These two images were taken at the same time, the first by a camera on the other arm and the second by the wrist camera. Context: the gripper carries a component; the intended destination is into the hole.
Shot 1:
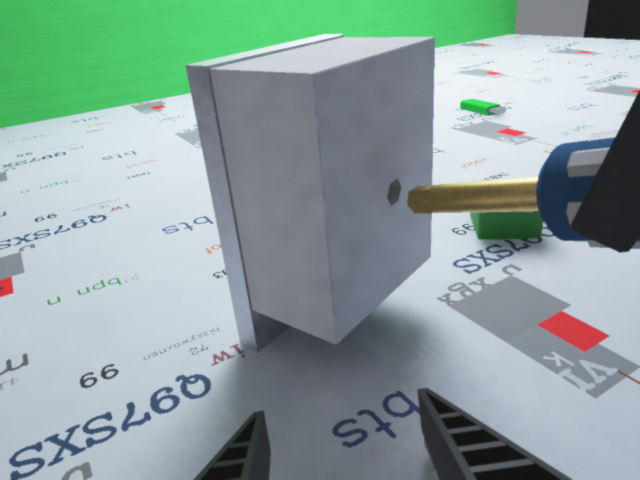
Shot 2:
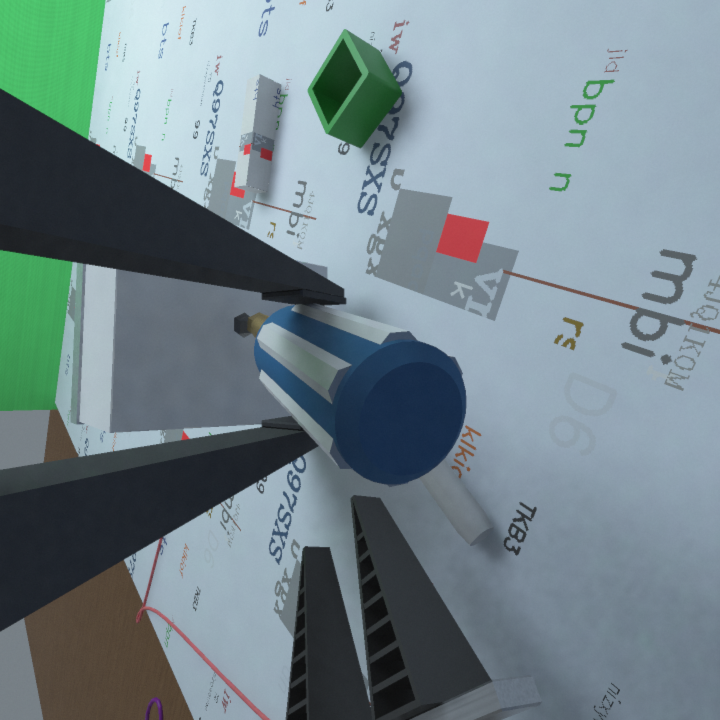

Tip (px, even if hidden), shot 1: (414, 200)
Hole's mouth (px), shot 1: (394, 192)
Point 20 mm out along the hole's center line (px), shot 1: (445, 202)
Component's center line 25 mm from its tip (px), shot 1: (473, 197)
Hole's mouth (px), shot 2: (244, 325)
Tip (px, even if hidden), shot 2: (258, 324)
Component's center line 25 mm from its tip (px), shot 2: (273, 333)
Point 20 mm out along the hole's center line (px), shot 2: (270, 322)
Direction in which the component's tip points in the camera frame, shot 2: [-0.40, -0.20, 0.90]
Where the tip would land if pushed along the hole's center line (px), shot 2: (247, 325)
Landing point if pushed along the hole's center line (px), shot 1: (394, 196)

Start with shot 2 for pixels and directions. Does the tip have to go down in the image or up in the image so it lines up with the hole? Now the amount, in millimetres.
0.2 mm up

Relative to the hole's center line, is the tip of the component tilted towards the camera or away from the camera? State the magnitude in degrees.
19° away

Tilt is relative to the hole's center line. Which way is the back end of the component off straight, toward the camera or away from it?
Toward the camera, by 19°.

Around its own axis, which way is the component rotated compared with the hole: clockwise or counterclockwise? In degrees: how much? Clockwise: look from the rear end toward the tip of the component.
2° counterclockwise

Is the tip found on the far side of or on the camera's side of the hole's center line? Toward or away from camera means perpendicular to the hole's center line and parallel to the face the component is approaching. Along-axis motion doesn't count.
Far side

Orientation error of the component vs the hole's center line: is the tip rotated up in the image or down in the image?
Up

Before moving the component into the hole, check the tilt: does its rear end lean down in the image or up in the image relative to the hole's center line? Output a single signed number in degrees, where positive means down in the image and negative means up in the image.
+9

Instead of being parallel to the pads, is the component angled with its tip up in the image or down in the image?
Up

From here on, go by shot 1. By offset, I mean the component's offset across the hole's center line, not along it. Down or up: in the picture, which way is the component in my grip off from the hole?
down

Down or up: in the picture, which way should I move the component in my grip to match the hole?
up

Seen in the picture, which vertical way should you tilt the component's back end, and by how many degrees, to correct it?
Down, 10°

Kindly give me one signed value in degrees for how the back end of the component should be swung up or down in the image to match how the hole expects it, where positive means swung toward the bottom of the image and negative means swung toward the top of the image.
+10°
